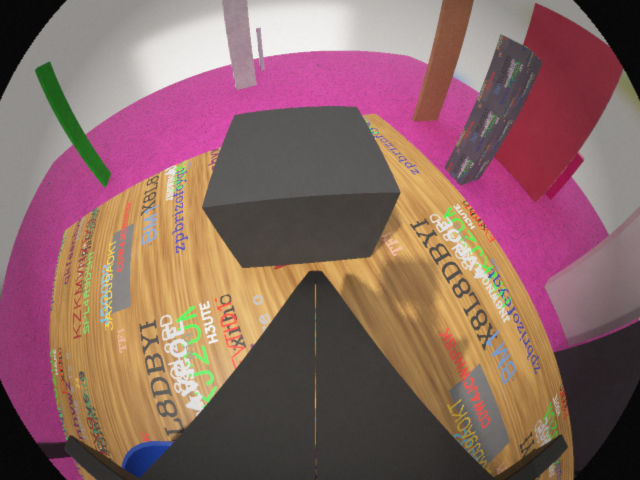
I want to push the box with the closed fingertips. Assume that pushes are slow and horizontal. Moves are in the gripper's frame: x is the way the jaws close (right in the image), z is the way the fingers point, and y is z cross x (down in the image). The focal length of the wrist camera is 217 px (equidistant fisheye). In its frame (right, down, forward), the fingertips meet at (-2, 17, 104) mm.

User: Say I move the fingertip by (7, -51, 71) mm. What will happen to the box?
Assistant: It slides, and turns counterclockwise by about 20° (seen from above).
